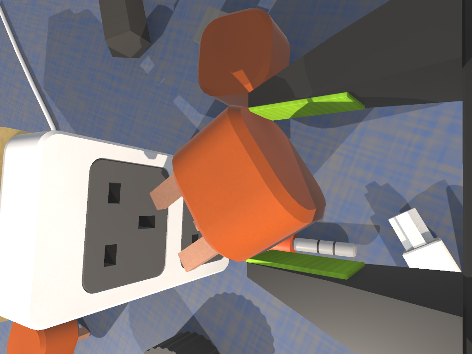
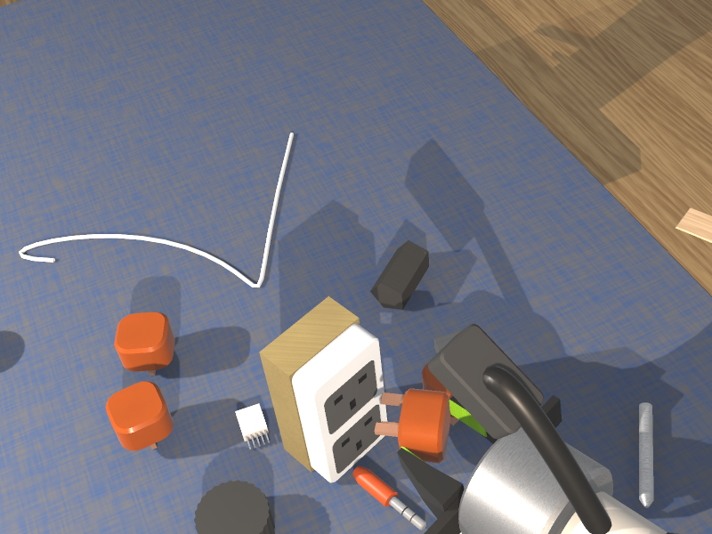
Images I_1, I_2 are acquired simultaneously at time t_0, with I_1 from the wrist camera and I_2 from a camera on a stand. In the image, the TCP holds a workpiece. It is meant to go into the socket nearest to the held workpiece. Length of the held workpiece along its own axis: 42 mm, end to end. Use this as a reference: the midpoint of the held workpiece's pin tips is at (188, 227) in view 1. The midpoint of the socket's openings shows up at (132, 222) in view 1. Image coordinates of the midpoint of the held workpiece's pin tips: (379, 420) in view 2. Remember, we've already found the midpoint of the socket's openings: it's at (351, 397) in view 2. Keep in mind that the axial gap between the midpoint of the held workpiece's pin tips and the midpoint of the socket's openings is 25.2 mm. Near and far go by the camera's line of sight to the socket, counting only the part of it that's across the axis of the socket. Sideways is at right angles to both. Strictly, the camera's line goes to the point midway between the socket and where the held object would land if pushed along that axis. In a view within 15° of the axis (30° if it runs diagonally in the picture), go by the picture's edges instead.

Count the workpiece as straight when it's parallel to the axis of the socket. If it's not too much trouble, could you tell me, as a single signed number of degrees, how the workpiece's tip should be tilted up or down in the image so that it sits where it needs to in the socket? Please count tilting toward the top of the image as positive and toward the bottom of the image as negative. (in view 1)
+33°
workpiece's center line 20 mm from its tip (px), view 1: (230, 197)
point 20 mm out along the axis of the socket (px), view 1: (173, 227)
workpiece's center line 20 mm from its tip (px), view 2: (410, 424)
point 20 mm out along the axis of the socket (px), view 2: (374, 414)
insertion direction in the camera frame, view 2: [-0.71, -0.48, 0.52]
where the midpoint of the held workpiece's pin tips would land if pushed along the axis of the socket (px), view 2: (352, 399)
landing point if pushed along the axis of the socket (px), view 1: (136, 222)
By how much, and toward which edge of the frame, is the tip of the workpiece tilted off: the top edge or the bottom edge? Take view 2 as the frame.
31° toward the bottom edge
